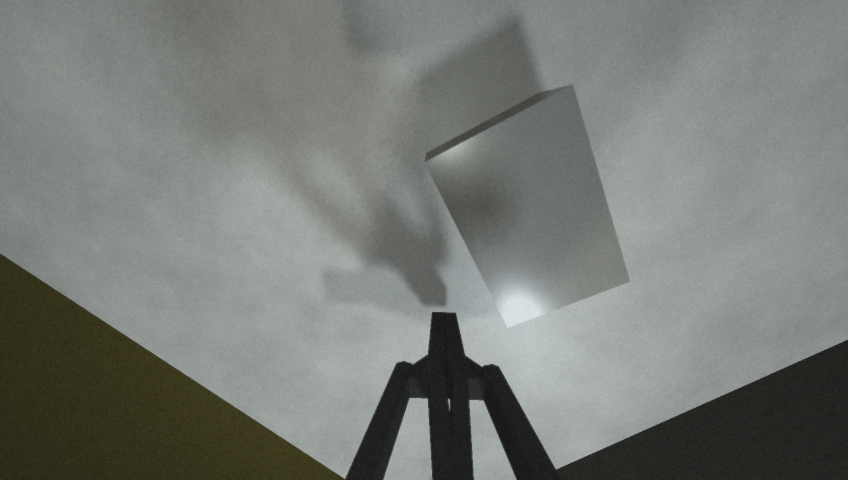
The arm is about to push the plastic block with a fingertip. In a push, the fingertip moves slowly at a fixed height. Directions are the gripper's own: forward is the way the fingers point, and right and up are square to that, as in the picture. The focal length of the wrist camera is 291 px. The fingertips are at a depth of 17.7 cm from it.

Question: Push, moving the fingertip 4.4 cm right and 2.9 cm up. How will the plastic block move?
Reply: It slides, and turns counterclockwise by about 20° (seen from above).

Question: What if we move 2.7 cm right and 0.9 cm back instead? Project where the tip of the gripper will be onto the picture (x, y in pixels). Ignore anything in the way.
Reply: [490, 332]

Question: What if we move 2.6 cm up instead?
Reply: [445, 284]
